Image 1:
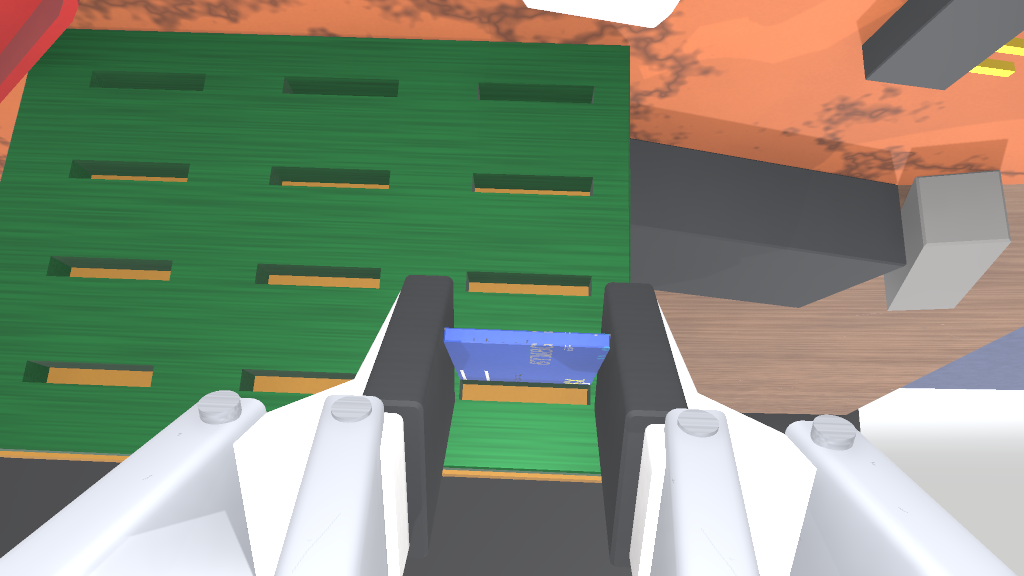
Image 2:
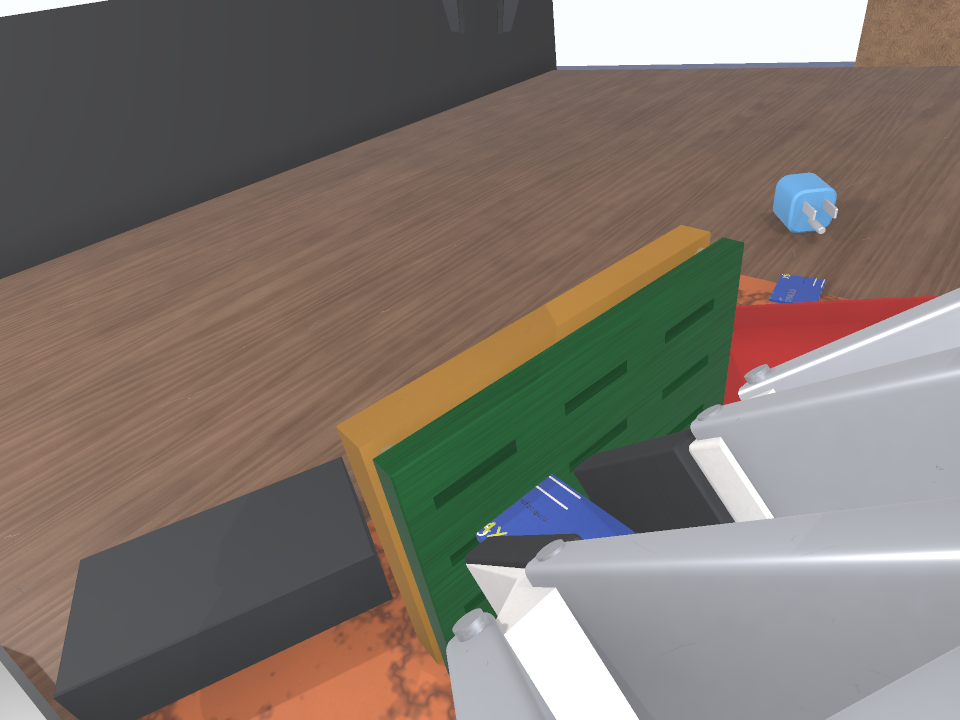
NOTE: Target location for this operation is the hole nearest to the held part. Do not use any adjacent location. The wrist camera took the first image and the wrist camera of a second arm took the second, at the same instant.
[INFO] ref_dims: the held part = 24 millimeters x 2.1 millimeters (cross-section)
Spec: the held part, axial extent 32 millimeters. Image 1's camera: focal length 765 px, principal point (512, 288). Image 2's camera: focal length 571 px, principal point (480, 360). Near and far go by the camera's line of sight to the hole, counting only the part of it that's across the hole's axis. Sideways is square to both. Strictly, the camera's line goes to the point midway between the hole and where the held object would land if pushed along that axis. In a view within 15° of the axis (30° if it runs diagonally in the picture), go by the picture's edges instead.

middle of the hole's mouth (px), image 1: (524, 391)
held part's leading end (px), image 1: (525, 376)
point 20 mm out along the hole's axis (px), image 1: (525, 373)
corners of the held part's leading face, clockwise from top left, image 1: (460, 368), (590, 373), (590, 384), (460, 379)
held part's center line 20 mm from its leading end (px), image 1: (526, 354)
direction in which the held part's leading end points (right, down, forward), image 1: [0.01, 0.29, 0.96]
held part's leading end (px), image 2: (515, 505)
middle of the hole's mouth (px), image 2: (477, 473)
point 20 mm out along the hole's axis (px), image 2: (533, 518)
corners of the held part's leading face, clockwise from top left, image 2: (475, 533), (551, 473), (552, 479), (476, 539)
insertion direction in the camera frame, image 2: [-0.63, -0.37, 0.68]
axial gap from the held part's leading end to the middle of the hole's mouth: 0.0140 m
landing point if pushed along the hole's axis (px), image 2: (477, 474)
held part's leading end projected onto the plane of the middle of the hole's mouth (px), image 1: (525, 388)
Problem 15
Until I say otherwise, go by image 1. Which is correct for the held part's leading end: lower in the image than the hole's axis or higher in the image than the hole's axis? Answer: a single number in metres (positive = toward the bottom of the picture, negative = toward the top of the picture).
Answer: -0.0005
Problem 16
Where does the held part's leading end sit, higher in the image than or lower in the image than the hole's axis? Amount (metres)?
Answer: 0.0005 m higher
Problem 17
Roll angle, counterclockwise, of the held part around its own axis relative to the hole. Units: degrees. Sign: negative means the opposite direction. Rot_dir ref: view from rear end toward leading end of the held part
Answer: 0
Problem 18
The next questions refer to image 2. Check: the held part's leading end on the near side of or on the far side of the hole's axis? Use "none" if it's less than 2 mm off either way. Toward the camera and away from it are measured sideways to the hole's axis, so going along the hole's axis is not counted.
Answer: none
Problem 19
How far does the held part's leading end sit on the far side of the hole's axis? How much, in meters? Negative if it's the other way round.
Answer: +0.0004
